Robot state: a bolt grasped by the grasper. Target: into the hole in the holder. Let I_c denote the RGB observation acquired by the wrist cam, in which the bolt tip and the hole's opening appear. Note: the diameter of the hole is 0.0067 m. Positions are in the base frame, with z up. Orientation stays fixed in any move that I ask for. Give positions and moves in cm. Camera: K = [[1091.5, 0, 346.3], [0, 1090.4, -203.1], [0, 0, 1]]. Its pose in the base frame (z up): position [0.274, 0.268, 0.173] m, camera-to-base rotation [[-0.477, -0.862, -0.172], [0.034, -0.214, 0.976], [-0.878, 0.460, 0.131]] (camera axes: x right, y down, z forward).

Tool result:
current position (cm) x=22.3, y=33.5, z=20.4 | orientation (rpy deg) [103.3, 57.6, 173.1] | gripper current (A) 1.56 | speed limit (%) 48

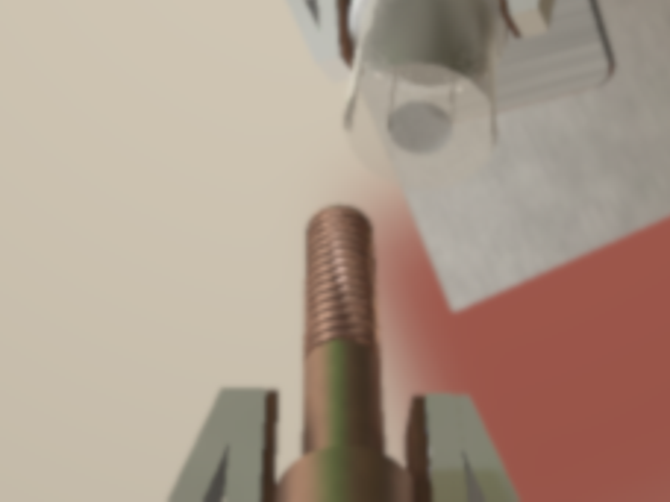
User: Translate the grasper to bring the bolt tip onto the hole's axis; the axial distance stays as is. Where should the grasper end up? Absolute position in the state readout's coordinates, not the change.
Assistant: x=21.7, y=33.5, z=20.0

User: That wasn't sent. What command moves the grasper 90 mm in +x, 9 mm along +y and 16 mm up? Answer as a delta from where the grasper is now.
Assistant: x=9.0, y=0.9, z=1.6
